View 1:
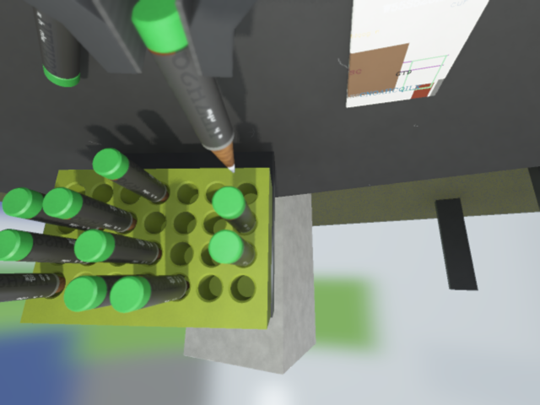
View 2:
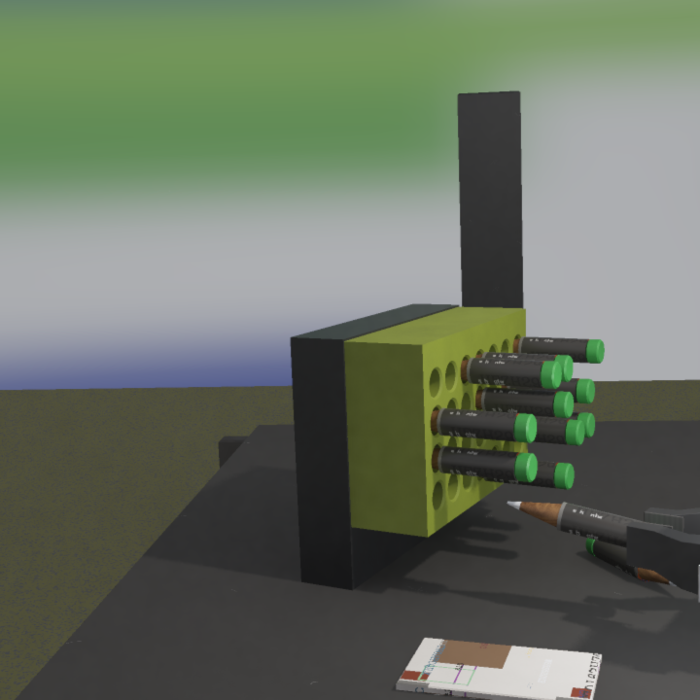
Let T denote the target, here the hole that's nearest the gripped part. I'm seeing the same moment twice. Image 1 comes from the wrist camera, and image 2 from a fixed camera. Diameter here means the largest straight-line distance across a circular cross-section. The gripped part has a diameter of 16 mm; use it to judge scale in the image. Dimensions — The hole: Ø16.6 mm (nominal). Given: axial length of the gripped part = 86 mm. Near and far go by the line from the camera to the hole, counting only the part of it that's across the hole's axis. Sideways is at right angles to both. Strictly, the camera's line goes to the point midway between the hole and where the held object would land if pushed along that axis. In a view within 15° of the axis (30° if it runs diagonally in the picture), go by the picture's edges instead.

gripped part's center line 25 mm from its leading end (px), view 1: [221, 144]
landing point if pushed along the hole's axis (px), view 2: [439, 495]
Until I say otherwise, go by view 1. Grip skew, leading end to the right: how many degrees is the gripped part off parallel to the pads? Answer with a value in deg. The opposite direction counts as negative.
8
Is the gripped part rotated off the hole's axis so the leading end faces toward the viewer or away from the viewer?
toward
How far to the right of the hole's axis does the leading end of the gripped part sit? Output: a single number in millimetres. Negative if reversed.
-1
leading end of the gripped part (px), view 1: [233, 171]
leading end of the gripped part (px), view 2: [507, 502]
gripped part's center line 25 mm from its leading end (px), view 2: [550, 513]
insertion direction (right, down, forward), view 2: [-0.88, -0.04, 0.48]
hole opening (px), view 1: [246, 192]
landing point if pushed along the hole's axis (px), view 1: [244, 193]
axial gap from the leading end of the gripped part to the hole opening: 42 mm
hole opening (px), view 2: [439, 496]
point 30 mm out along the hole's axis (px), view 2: [486, 501]
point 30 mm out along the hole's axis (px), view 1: [239, 178]
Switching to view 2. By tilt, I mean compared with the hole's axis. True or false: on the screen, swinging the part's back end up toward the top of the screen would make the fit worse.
False
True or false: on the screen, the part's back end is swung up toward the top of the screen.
False
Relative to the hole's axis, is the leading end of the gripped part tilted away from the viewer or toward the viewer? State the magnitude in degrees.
6 deg toward
